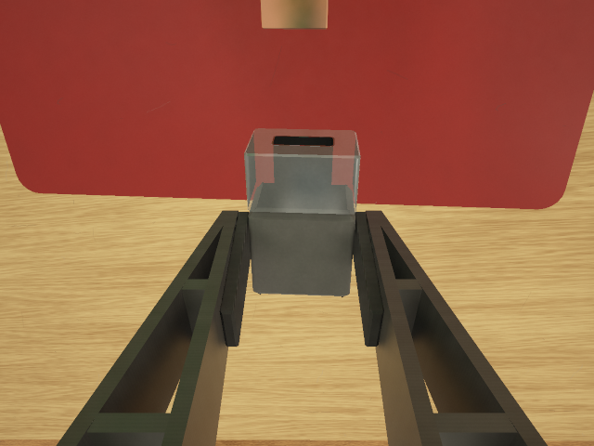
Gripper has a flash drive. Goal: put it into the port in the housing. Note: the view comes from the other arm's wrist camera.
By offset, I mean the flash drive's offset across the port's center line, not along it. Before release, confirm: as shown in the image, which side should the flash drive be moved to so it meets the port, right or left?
Right
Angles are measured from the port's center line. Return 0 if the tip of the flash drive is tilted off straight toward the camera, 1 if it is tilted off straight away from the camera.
1
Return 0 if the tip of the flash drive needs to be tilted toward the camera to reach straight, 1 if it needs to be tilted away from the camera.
0
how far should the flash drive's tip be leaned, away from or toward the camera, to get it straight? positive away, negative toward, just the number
-1.8°
